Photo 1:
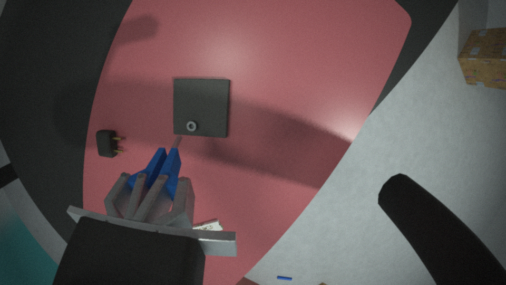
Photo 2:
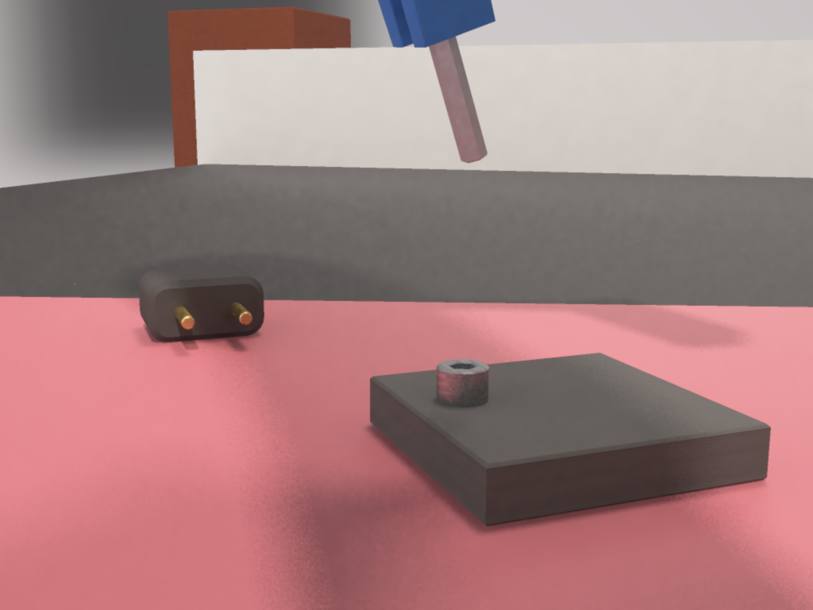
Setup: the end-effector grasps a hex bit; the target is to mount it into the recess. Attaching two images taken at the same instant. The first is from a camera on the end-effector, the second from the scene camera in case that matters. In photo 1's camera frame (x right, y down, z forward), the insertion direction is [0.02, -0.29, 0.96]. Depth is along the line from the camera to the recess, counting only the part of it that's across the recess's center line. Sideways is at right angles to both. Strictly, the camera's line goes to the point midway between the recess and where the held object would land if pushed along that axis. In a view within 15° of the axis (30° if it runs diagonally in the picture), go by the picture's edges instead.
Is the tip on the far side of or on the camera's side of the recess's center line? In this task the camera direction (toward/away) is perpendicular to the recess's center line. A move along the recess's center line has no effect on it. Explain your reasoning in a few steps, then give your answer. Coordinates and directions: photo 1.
Photo 1: tip at (179, 137), recess at (191, 126)
Photo 2: tip at (474, 158), recess at (462, 365)
Let g be the gap along the axis, d the offset away from photo 1's camera, and s the offset downward in photo 1
s ≈ 2.9 mm
In photo 1 it looks 14.5 mm out along the axis: 0.38 g + 0.92 d - 0.02 s = 14.5
In photo 2 it looks 45.1 mm out along the axis: 0.97 g + 0.13 d - 0.22 s = 45.1
Solving: g = 47.7 mm, d = -3.9 mm
Final answer: camera's side
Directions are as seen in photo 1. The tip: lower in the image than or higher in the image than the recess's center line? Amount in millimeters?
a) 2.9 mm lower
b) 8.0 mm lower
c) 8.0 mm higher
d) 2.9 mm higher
a
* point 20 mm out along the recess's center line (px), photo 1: (185, 130)
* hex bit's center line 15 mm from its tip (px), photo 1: (174, 147)
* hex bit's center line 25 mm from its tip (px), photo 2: (443, 46)
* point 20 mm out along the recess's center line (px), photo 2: (463, 280)
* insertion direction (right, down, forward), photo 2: [0.00, 0.98, 0.20]
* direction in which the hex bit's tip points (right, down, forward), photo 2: [0.29, 0.89, 0.36]
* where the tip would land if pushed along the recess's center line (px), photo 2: (471, 370)
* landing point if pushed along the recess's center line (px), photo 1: (195, 126)
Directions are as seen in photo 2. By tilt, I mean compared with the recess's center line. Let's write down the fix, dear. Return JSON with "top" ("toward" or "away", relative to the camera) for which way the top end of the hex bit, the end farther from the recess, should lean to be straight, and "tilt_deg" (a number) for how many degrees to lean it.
{"top": "away", "tilt_deg": 12}
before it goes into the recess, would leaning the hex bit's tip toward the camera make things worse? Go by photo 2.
no
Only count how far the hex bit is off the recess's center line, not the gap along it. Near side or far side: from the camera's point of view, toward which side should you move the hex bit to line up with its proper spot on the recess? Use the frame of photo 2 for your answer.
Far side
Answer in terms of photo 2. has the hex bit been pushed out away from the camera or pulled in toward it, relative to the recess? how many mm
pulled in toward the camera, 4.6 mm
